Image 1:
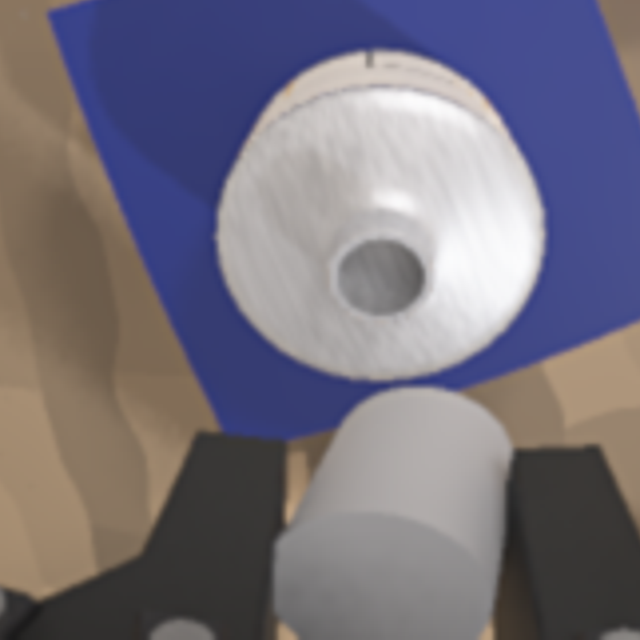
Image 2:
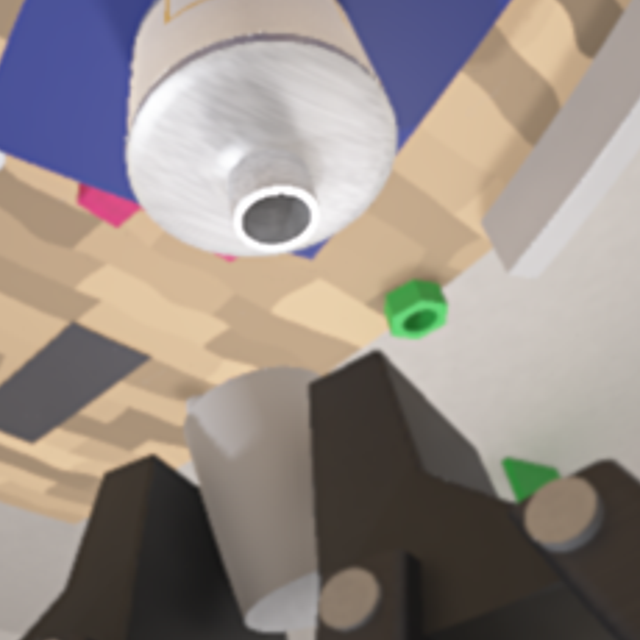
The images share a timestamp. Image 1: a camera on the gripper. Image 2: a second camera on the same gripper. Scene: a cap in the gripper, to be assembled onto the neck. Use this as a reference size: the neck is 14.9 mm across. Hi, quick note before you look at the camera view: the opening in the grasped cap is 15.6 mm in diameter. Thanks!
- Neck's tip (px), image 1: (381, 278)
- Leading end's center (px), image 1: (423, 460)
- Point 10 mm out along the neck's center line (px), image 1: (381, 305)
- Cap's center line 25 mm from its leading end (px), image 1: (378, 590)
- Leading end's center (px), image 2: (257, 414)
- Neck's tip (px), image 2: (276, 220)
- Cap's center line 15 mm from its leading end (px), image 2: (298, 513)
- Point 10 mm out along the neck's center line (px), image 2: (286, 263)
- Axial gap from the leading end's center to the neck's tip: 38.1 mm
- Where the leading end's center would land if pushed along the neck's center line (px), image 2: (229, 211)
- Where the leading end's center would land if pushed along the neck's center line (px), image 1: (411, 322)
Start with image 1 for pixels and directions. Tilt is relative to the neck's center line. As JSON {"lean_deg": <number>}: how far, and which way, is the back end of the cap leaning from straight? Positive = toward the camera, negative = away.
{"lean_deg": 3.1}
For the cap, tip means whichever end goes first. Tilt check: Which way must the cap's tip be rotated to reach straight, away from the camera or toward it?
The tip must be rotated 3.1° toward the camera.
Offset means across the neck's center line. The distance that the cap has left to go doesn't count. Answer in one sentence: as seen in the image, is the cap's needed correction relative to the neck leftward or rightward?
Its needed correction is leftward.
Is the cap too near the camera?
No
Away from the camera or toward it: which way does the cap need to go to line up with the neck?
toward
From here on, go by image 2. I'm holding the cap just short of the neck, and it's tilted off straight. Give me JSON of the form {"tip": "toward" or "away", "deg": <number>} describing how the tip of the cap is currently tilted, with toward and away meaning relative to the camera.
{"tip": "away", "deg": 3.9}
